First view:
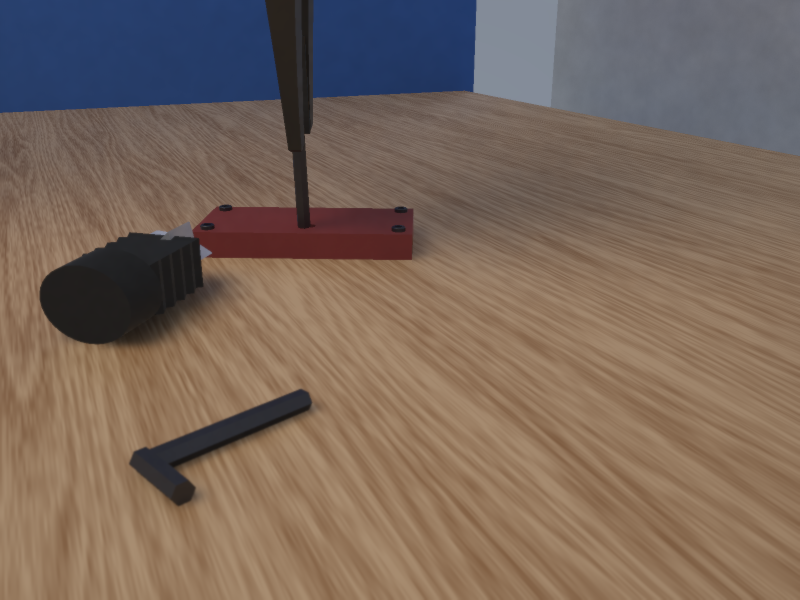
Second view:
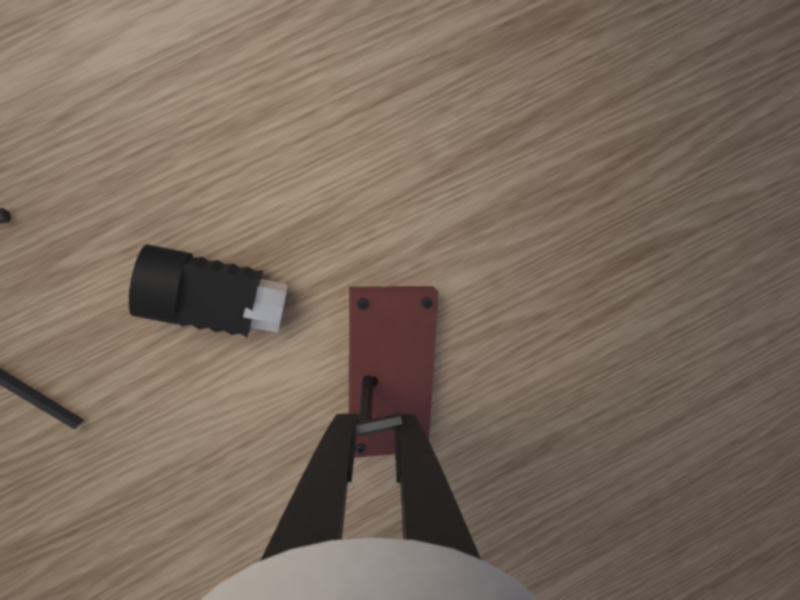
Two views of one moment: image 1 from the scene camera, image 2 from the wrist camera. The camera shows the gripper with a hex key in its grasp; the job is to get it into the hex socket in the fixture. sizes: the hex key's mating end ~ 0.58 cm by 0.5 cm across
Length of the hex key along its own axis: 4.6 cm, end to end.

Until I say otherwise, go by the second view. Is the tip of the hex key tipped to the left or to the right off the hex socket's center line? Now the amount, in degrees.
8° right
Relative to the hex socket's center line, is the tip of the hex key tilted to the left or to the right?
Right
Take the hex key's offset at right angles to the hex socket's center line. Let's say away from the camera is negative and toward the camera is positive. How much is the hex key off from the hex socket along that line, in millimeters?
+2.1 mm
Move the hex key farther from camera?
Yes
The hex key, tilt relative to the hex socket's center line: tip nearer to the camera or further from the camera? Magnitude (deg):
2° further
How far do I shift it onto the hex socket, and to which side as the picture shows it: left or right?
2.2 mm to the right
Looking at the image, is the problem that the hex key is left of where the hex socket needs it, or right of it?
It's left of it.
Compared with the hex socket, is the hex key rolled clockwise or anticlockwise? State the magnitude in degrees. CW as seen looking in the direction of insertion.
14° anticlockwise
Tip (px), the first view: (304, 226)
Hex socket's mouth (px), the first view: (308, 225)
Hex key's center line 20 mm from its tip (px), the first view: (300, 179)
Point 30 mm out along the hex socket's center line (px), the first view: (305, 152)
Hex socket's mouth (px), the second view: (372, 381)
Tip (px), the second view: (367, 379)
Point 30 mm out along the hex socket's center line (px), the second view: (382, 412)
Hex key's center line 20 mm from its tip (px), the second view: (366, 399)
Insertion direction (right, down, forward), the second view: [-0.20, -0.28, 0.94]
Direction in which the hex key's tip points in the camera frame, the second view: [-0.05, -0.28, 0.96]
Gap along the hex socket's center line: 0.5 mm
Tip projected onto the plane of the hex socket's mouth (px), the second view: (367, 379)
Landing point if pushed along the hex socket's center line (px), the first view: (304, 227)
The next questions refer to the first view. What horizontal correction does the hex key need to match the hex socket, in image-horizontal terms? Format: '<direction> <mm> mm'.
right 1.8 mm
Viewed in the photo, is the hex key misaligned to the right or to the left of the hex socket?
Left
